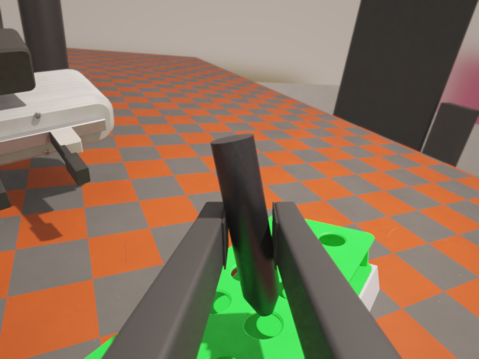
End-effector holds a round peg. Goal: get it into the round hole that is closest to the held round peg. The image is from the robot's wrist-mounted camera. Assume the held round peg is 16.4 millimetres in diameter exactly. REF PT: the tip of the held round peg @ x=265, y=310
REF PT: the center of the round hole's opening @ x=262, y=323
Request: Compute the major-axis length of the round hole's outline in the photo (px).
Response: 38 px
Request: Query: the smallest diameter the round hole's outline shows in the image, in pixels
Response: 28 px
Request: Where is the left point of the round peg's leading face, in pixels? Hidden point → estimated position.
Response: x=257, y=311
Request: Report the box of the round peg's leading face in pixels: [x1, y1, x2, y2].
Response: [257, 305, 273, 316]
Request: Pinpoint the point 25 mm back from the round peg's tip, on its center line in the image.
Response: x=255, y=259
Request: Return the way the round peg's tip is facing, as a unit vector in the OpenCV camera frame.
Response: [0.18, 0.95, 0.26]
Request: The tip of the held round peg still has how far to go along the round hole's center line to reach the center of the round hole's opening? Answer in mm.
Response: 8.7 mm
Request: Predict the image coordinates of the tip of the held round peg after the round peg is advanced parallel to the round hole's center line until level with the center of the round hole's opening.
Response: x=266, y=326
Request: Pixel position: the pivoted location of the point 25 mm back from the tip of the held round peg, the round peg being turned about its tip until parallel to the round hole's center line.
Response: x=263, y=260
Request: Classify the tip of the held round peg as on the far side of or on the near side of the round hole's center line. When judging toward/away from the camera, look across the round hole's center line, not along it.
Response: Near side
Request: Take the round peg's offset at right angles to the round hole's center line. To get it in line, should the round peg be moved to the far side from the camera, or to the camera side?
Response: To the far side from the camera, 2.2 mm.
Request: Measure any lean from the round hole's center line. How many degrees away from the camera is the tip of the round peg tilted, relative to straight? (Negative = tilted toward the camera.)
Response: -3°
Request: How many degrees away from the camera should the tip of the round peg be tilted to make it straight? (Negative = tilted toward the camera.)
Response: 3°
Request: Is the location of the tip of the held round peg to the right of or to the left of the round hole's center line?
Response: Right
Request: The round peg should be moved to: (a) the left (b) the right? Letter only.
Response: a
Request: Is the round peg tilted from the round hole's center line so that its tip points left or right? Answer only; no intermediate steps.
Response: Right
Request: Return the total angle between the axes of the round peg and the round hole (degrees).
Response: 8 deg
